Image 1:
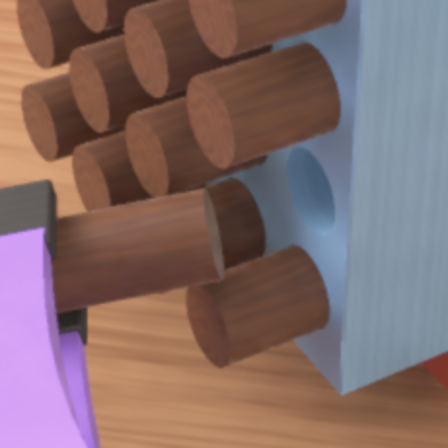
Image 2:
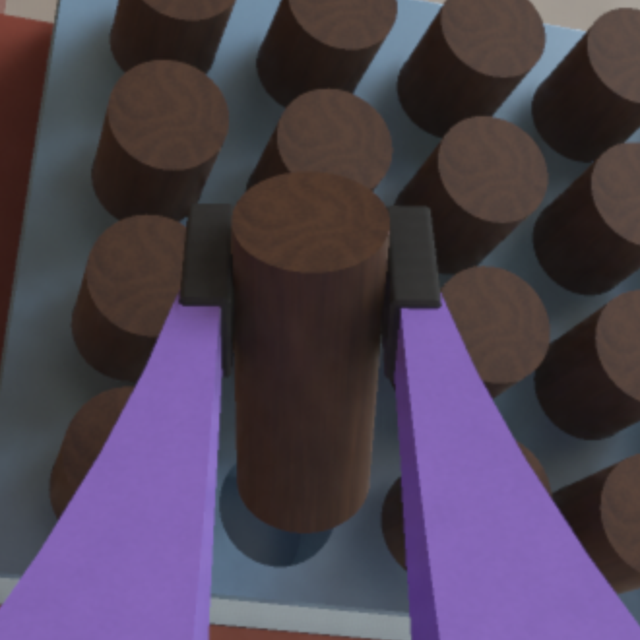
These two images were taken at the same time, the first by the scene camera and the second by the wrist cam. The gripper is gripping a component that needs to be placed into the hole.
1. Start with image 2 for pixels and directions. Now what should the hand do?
Swing the component's back end 11.2° right and 27.6° toward the bottom of the picture, pivoting on its tip. Shift the component 1.8 mm right and 0.5 mm toward the top of the picture. Then slide it straight in.
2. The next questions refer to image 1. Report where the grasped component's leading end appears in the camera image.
[213, 234]
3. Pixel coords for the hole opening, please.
[310, 190]
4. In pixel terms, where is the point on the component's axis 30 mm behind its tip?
[69, 263]
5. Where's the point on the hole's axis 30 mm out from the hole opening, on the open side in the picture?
[184, 236]
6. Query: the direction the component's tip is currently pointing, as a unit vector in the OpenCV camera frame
[0.98, -0.19, 0.04]
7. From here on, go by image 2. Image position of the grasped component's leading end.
[303, 479]
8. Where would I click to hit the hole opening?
[278, 505]
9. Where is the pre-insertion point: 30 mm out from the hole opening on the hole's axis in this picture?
[327, 466]
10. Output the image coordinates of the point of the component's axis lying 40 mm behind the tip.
[309, 271]
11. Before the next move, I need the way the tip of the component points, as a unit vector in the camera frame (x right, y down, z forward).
[-0.01, 0.76, 0.64]
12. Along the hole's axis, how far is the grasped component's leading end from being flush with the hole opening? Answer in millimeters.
23.5 mm
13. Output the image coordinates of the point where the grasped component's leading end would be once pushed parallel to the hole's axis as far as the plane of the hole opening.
[267, 508]
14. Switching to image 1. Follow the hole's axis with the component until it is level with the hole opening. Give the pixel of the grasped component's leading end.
[312, 198]
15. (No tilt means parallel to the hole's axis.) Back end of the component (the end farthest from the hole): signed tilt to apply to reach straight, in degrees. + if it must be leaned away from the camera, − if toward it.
-29.1°
